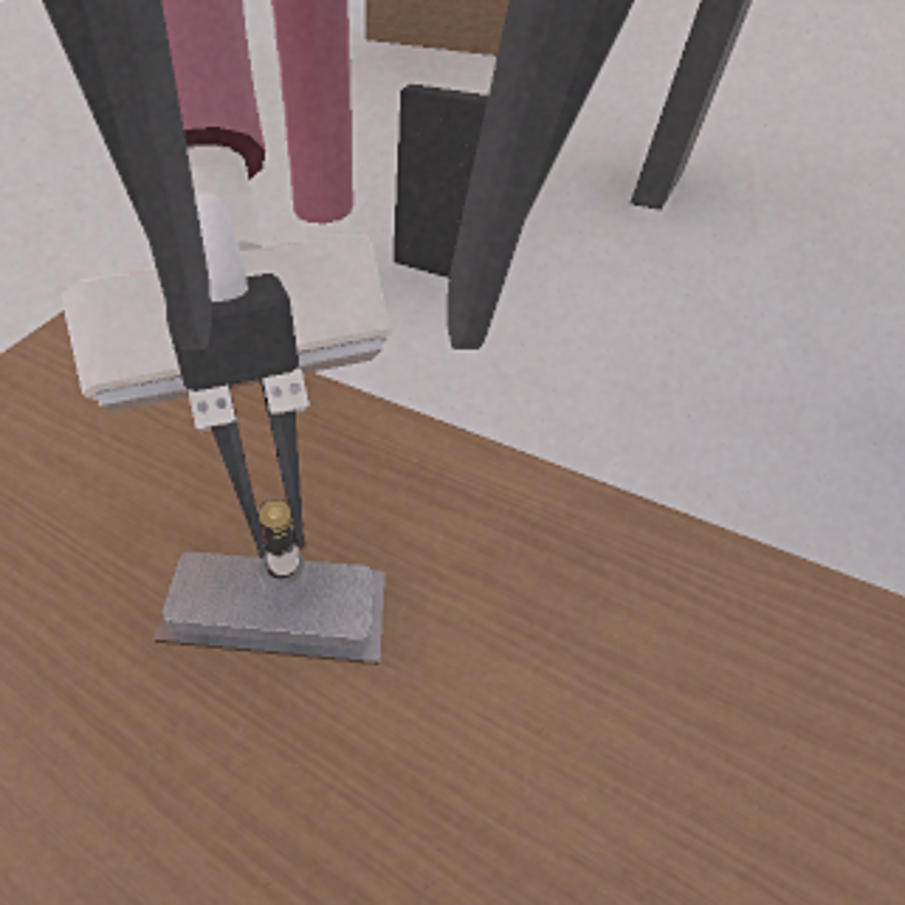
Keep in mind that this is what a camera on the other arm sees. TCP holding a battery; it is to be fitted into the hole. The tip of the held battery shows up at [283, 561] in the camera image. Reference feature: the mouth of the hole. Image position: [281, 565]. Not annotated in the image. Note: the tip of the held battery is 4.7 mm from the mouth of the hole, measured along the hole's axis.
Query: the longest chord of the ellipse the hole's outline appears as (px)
30 px
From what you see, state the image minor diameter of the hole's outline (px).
26 px
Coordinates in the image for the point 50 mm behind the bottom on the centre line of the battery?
[274, 513]
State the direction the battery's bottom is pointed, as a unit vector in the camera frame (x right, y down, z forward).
[0.02, 0.52, 0.85]
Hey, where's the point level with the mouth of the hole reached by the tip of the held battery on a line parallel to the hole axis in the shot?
[284, 566]
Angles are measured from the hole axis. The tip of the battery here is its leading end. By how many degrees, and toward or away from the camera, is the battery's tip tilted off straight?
9 degrees, away from the camera.
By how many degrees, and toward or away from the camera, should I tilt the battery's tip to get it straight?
9 degrees, toward the camera.
